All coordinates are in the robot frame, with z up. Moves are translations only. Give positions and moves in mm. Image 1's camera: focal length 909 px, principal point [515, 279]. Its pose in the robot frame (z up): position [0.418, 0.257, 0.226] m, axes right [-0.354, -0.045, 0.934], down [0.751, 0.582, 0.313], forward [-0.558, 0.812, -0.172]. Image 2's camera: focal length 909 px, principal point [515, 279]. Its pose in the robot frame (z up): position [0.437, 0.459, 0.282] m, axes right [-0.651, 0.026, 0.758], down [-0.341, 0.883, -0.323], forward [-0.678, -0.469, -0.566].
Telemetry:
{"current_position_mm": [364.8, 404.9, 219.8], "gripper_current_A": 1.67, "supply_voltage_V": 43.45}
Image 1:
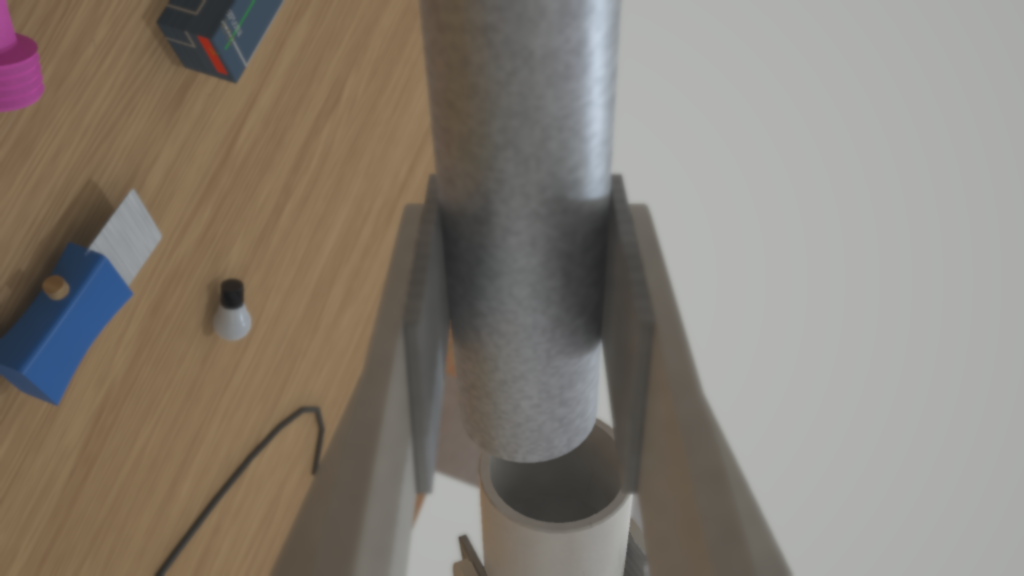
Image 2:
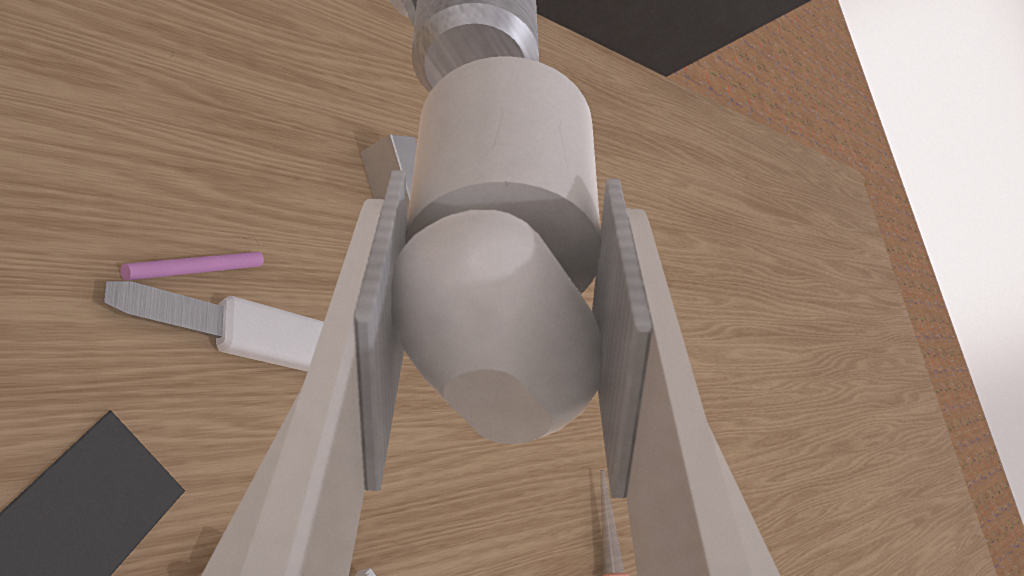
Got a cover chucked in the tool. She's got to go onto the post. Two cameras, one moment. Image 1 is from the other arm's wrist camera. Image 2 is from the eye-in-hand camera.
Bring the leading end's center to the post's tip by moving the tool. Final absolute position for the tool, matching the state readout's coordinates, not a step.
[365.4, 391.5, 214.7]
